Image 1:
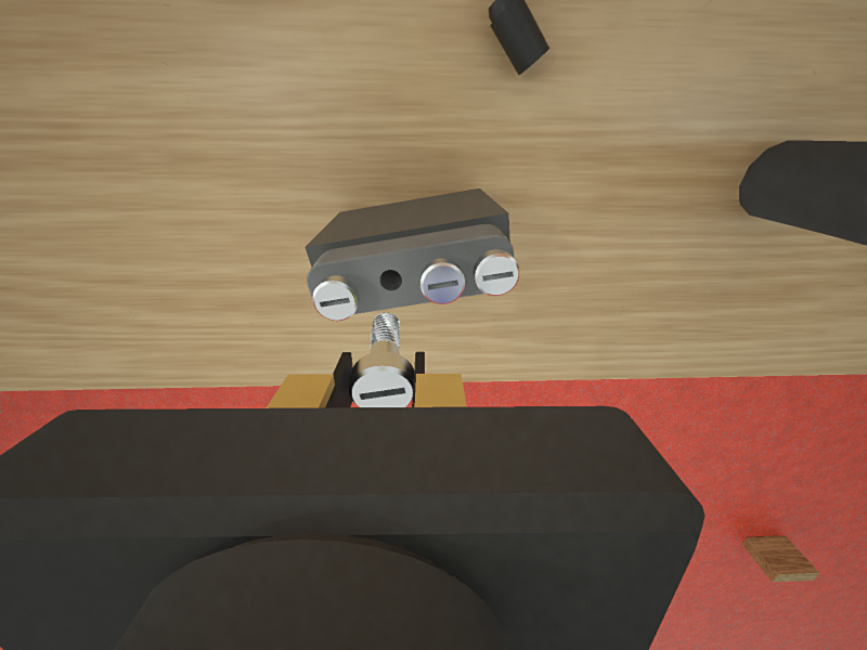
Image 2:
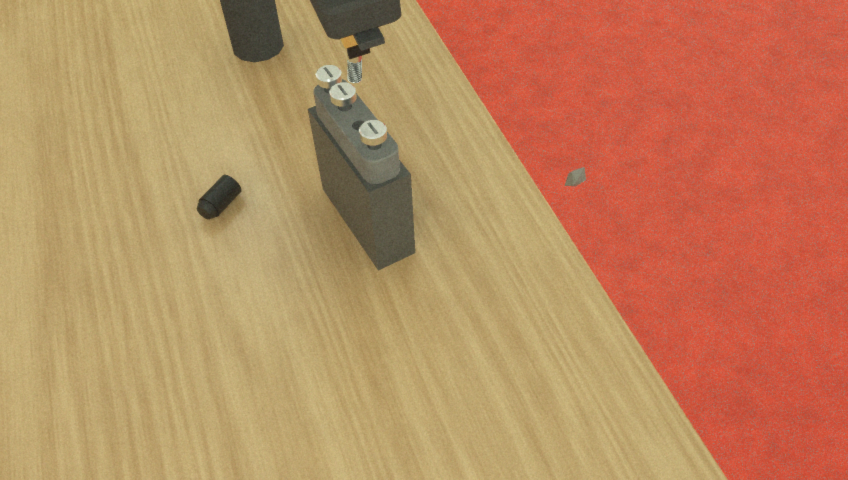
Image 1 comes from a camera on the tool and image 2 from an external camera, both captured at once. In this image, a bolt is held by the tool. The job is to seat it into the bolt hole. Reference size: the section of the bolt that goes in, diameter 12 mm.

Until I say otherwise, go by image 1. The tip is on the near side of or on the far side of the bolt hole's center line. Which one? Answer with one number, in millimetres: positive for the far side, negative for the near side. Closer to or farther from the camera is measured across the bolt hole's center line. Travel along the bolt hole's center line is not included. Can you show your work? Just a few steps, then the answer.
Image 1: tip at [386, 323], bolt hole at [390, 280]
Image 2: tip at [354, 79], bolt hole at [359, 125]
Let g be the gap along the axis, d the offset away from image 1's camera, and s the offset to the right in image 1
s ≈ 1.3 mm
In image 1 it looks 18.7 mm out along the axis: 0.36 g + 0.93 d - 0.01 s = 18.7
In image 2 it looks 37.2 mm out along the axis: 0.74 g + 0.01 d + 0.68 s = 37.2
Solving: g = 49.1 mm, d = 1.1 mm
=> 1.1

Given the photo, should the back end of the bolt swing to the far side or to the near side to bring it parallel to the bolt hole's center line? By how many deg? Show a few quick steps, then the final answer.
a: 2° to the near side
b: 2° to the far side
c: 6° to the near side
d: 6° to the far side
If it were straight, the bolt would be seen about 28° from end-on
It's seen about 34° from end-on
Its back end leans 34 - 28 = 6° to the far side, so its tip points to the near side
=> c
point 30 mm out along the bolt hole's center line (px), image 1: [386, 302]
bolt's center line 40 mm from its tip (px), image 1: [382, 387]
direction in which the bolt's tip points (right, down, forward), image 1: [-0.08, -0.56, 0.82]
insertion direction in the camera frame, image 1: [-0.04, -0.47, 0.88]
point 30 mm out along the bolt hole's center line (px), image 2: [356, 98]
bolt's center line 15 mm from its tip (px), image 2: [354, 64]
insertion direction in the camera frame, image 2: [0.03, 0.62, 0.78]
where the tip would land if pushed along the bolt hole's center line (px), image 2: [360, 124]
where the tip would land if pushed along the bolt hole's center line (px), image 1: [393, 282]

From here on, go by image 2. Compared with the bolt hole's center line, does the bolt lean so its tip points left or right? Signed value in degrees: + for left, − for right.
6

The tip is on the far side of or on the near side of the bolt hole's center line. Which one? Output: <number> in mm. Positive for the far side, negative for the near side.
1.3
